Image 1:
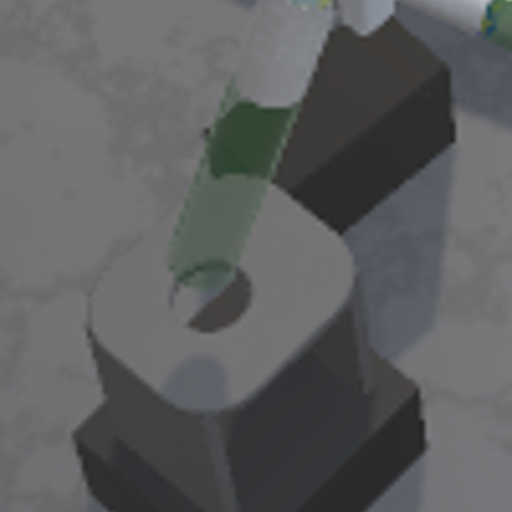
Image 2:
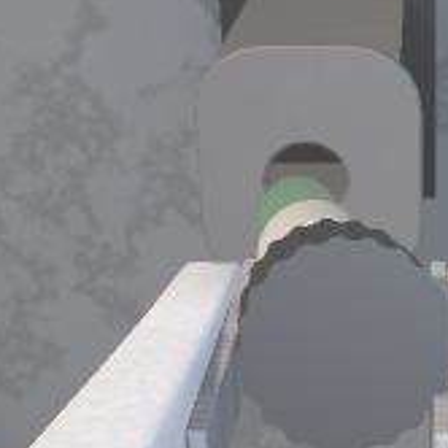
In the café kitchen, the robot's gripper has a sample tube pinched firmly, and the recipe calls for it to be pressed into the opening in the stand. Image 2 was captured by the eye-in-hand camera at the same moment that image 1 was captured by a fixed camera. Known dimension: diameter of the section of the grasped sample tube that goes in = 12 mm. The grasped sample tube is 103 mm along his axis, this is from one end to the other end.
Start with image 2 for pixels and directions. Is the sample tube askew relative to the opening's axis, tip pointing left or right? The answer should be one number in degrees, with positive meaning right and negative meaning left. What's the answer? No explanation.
-3
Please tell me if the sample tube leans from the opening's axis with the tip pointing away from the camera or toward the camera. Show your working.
Tip at x=298, y=214
50 mm back along its center line: x=312, y=253
If it were straight, that would be at x=256, y=387
The difference has a component of 130.7 px toward the camera
At about 7.85 px/mm, that's 130.7 / 7.85 = 16.6 mm
Its tail end leans asin(16.6 / 50) = 19° that way, so its tip points away from the camera
=> Away
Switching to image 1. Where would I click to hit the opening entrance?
x=210, y=295
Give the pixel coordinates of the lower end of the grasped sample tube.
x=200, y=264
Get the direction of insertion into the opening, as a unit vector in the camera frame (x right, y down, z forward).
[-0.05, 0.62, 0.78]
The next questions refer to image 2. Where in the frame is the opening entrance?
x=306, y=183
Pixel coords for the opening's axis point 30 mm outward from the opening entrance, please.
x=287, y=263
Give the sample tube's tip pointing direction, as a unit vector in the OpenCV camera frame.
[-0.13, -0.05, 0.99]
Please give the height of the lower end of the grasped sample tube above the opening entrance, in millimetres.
11.6 mm
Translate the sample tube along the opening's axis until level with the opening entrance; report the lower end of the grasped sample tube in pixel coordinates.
x=304, y=186
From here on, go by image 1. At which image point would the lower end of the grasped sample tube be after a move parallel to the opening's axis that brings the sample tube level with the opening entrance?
x=207, y=296
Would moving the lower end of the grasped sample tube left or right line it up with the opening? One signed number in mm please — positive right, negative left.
0.5
